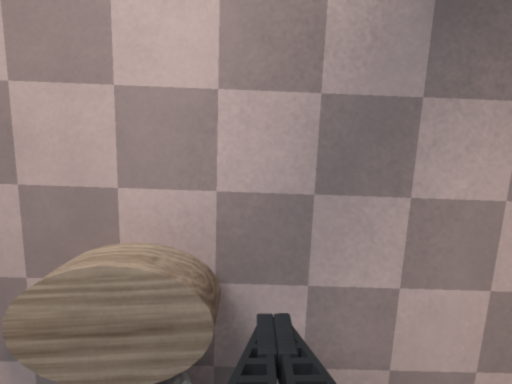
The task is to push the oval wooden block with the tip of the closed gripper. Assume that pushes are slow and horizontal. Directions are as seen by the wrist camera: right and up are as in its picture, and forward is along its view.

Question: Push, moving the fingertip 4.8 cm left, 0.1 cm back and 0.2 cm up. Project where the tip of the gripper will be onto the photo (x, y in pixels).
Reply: (176, 322)

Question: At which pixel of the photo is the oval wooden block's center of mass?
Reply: (123, 311)

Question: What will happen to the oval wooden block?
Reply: It slides along with almost no turn.
